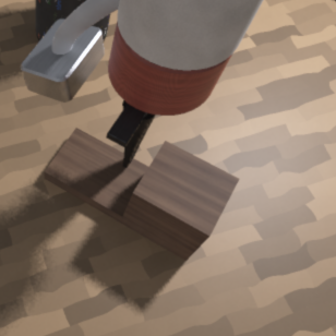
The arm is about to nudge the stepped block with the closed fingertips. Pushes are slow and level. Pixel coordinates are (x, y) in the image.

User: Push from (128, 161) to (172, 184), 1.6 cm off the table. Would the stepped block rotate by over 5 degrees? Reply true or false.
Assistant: true
